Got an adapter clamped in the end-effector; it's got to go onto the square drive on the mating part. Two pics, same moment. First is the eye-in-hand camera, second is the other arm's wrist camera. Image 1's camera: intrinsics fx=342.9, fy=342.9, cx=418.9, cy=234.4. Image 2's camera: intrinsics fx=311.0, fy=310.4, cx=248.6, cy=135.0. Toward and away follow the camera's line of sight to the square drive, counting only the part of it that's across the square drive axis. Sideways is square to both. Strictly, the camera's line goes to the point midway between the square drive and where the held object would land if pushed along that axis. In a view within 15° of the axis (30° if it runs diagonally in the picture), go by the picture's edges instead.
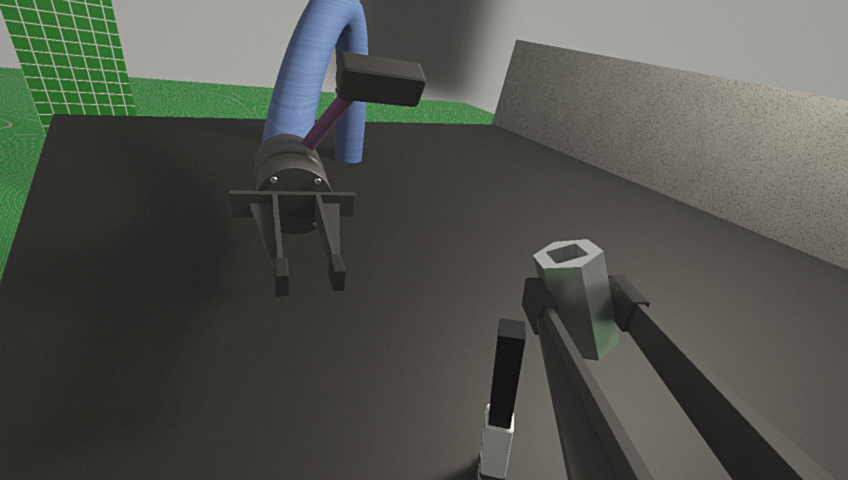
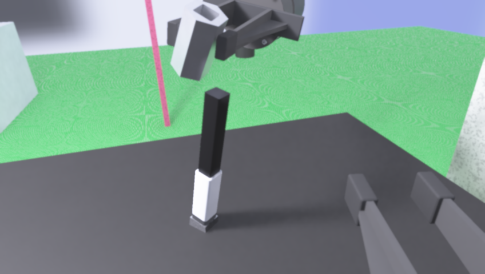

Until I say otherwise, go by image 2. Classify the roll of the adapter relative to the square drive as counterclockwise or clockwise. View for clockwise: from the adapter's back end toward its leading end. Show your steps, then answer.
Across its leading end, its midline runs from [175, 59] to [204, 77]
Matched to the square drive, that would run from [178, 58] to [201, 78]
So it's rolled about 14° counterclockwise
Answer: counterclockwise
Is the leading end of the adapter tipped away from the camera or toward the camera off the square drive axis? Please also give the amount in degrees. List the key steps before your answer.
If it were straight, the adapter would be seen about 67° from end-on
It's seen about 52° from end-on
Its back end leans 67 - 52 = 15° toward the camera, so its leading end points away from the camera
Answer: away, 15°
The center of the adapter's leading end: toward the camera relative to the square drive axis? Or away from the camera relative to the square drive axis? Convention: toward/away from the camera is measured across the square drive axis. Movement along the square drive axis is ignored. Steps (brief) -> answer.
Image 2: leading end at [189, 68], square drive at [217, 92]
Image 1: leading end at [584, 340], square drive at [512, 328]
Let g be the gap along the axis, d the offset away from image 2's camera, and s the offset to the right in image 2
s ≈ -19.9 mm
In image 2 it looks 14.6 mm out along the axis: 0.89 g + 0.45 d + 0.02 s = 14.6
In image 1 it looks 1.1 mm out along the axis: 0.75 g - 0.47 d - 0.47 s = 1.1
Solving: g = 4.4 mm, d = 24.6 mm
Answer: away
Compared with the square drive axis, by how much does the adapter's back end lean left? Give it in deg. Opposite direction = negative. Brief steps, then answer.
Leading end at [189, 68]
30 mm back along its center line: [200, 32]
If it were straight, that would be at [192, 25]
The difference has a component of 9.5 px right
At about 1.58 px/mm, that's 9.5 / 1.58 = 6.0 mm
Its back end leans asin(6.0 / 30) = 12° that way, so its leading end points left
Answer: -12
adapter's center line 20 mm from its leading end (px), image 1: [576, 303]
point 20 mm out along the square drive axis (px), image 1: [516, 295]
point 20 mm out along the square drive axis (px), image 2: [220, 64]
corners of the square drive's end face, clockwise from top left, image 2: [203, 92], [216, 86], [230, 93], [219, 99]
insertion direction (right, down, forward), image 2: [-0.15, 0.82, 0.55]
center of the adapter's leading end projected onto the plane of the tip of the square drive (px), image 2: [189, 74]
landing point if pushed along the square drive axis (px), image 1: [582, 348]
